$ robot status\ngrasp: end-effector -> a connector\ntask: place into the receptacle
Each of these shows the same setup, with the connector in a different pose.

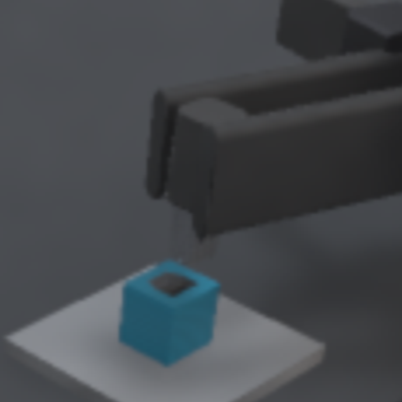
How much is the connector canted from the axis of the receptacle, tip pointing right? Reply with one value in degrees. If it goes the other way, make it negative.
-2
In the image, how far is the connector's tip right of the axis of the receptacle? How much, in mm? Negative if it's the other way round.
3
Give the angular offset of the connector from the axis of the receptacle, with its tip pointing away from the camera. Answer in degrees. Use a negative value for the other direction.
1

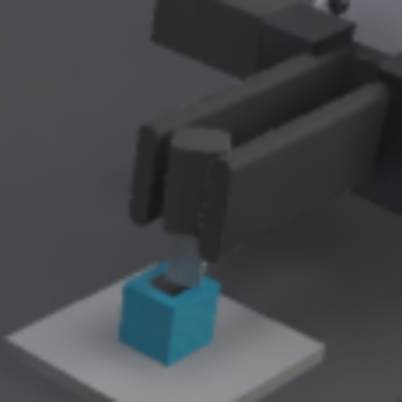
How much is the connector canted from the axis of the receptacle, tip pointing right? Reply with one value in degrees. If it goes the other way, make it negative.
0
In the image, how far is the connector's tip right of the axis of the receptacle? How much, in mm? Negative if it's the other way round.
2
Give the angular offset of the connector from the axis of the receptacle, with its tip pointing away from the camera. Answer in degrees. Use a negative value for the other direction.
0

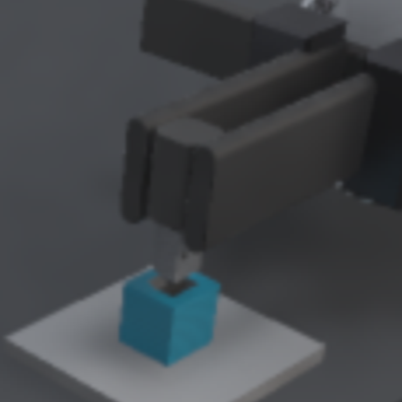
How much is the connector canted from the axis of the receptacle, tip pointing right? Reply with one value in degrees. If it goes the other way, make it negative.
0
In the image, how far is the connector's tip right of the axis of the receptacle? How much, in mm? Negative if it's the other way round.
0
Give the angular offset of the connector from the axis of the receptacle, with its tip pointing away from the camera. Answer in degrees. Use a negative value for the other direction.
0

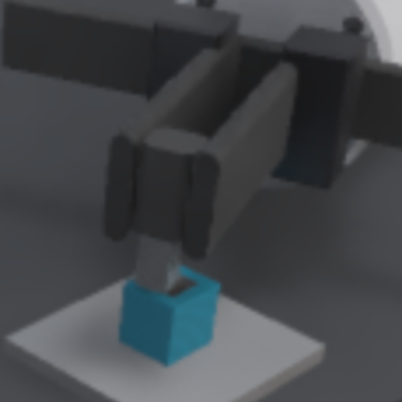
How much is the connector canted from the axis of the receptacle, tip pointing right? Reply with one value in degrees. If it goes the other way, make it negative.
-2
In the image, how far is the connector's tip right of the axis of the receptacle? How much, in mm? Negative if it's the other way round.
-3
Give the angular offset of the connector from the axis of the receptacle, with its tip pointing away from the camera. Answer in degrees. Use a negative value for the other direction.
-2

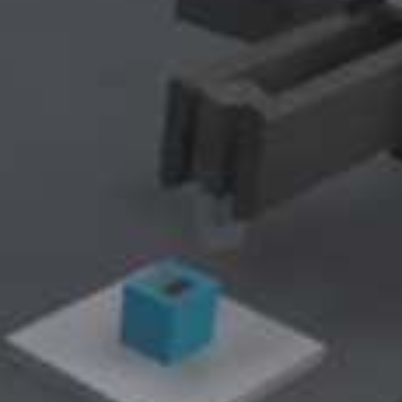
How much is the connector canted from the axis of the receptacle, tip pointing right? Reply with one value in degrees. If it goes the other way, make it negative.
1
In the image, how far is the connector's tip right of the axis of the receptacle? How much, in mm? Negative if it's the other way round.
8

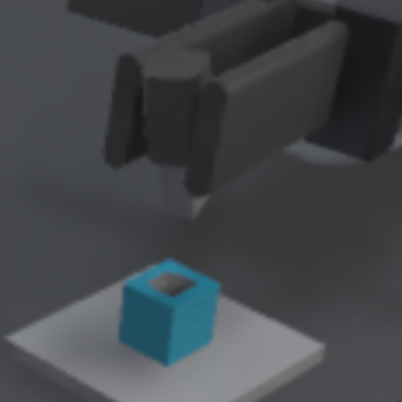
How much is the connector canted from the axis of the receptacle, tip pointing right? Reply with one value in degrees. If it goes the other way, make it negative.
9
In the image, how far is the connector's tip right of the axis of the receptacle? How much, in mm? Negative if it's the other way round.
1
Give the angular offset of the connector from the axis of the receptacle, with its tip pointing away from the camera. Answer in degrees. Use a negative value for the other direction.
7

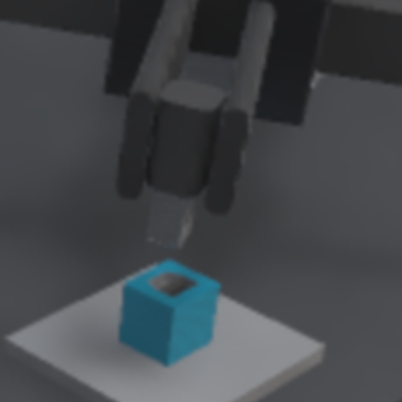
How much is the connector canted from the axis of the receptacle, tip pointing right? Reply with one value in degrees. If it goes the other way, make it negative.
-3
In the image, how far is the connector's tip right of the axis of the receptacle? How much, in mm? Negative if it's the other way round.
-2
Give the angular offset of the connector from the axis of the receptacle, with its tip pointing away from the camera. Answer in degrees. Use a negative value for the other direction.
3
